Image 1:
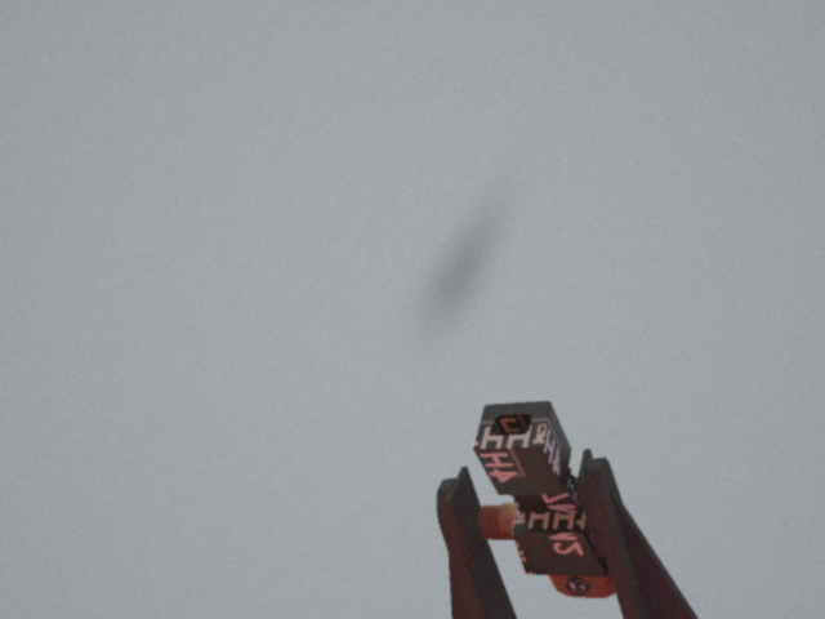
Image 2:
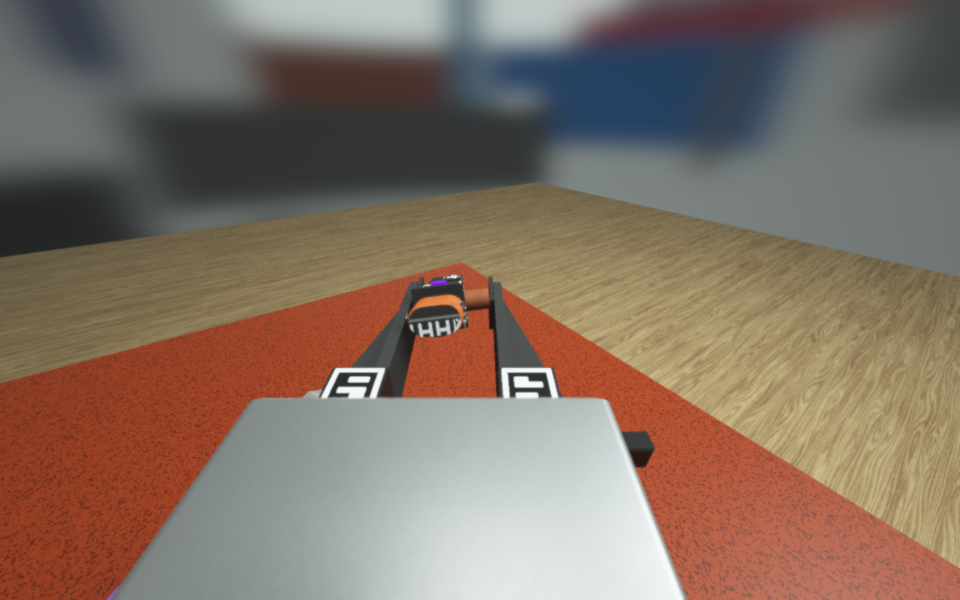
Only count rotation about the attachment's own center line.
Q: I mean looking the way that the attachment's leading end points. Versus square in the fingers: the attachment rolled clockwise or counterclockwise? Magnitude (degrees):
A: counterclockwise, 7°
